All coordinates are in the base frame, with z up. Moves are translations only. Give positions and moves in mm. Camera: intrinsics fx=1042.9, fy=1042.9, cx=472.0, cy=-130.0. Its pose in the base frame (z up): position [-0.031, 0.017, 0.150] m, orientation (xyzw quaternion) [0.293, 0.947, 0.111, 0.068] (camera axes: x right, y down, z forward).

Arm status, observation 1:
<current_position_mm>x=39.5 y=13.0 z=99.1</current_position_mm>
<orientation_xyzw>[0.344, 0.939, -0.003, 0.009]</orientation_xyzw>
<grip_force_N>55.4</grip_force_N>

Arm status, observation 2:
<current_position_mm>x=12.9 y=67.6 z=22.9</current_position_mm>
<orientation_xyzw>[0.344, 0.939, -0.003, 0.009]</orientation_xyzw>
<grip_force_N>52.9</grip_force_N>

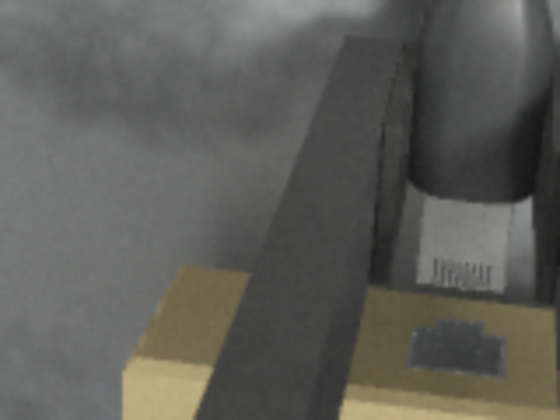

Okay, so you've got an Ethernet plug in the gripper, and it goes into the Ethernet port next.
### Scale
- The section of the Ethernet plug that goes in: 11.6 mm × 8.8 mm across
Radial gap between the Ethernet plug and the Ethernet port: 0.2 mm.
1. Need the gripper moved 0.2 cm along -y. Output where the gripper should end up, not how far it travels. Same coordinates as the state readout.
x=12.9 y=65.6 z=22.9
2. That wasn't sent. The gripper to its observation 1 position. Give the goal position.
x=39.5 y=13.0 z=99.1
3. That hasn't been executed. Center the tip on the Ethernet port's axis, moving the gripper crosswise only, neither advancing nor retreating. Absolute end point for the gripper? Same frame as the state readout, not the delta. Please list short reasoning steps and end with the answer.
Now at x=12.9 y=67.6 z=22.9
Move by x=-0.4 y=0.4 z=1.9
x: 12.9 - 0.4 = 12.5
y: 67.6 + 0.4 = 68.0
z: 22.9 + 1.9 = 24.8
Answer: x=12.5 y=68.0 z=24.8
